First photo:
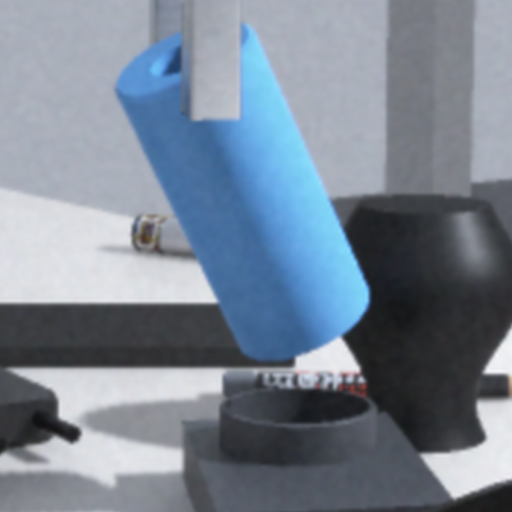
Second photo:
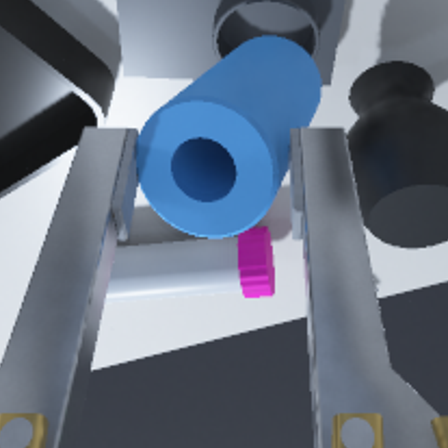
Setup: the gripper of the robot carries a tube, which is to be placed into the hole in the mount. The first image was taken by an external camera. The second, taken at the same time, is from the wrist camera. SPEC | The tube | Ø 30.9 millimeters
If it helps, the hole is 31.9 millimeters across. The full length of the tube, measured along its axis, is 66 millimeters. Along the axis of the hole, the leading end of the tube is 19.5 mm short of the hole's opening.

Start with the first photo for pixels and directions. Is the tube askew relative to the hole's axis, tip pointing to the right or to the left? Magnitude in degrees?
right, 22 degrees
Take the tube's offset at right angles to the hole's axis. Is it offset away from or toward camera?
Away
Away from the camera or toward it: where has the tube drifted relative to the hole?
Away from it
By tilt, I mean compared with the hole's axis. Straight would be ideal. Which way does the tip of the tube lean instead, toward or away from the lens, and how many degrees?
Away from the lens, 19°
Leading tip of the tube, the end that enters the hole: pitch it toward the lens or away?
Toward the lens
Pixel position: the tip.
(303, 317)
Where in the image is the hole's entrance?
(298, 405)
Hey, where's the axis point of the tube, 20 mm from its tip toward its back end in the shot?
(269, 242)
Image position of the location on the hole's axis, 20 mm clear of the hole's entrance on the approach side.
(298, 316)
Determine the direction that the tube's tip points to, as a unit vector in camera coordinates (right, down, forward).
[0.34, 0.79, 0.51]
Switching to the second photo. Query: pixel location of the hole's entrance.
(266, 42)
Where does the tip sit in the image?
(270, 86)
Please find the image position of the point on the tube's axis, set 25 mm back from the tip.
(251, 111)
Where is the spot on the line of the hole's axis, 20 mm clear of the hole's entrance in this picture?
(266, 84)
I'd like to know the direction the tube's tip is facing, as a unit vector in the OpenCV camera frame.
[0.22, -0.23, 0.95]
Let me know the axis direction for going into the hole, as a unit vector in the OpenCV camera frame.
[0.00, -0.64, 0.77]
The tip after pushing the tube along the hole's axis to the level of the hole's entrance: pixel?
(270, 46)
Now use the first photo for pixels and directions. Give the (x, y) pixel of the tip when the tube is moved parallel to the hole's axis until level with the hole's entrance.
(303, 403)
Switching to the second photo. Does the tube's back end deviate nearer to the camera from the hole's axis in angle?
yes
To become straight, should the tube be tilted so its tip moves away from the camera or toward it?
It should be tilted so its tip moves toward the camera.
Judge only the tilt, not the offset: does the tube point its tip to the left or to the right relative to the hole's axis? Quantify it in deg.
right, 12 degrees
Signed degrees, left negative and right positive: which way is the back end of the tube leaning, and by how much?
-12°
